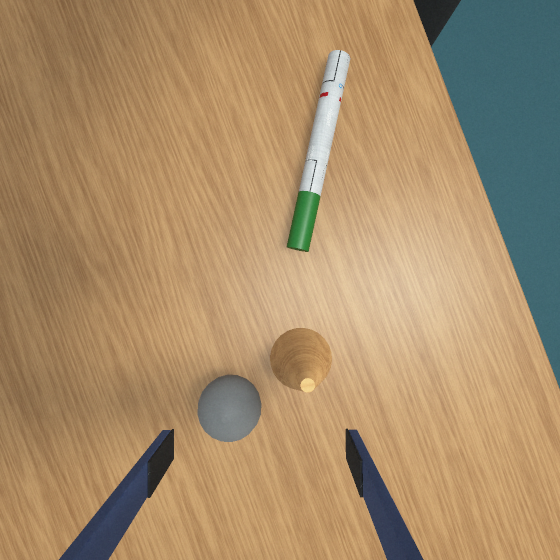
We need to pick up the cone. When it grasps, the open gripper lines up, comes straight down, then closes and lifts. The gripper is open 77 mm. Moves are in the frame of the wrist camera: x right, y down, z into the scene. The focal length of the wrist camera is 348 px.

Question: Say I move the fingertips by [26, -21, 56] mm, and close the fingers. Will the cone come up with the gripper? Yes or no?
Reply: Yes

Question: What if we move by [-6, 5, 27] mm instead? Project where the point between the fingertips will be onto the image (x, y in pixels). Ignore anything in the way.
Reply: [251, 429]

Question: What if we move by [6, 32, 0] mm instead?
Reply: [273, 514]

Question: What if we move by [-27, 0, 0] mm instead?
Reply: [199, 443]
